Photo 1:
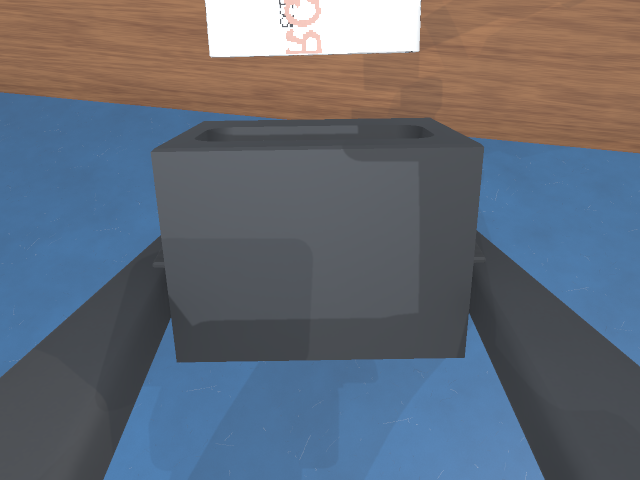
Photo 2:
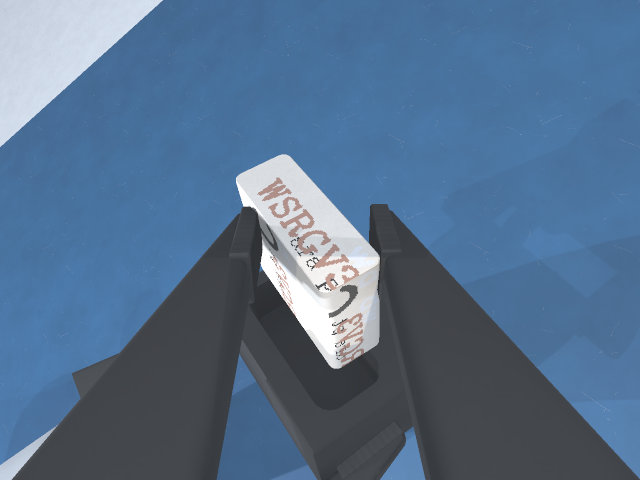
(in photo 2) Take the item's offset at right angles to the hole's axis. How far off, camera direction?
1.5 mm too far from the camera.

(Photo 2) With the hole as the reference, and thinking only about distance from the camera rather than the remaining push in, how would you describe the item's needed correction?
Closer to the camera

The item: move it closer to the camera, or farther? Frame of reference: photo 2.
Closer

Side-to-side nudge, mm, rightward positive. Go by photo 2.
-4.3 mm

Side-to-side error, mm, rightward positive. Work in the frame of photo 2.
4.3 mm

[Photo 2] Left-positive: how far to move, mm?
4.3 mm

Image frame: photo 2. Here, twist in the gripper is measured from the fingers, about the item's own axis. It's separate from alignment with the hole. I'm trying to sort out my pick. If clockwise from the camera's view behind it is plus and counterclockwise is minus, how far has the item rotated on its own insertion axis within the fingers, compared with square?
-31°

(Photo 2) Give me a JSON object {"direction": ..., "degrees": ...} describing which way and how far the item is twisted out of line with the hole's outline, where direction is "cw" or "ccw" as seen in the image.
{"direction": "cw", "degrees": 2}

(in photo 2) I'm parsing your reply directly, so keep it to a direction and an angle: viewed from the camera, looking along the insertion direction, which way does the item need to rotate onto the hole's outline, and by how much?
counterclockwise 2°

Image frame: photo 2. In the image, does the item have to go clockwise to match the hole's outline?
No.
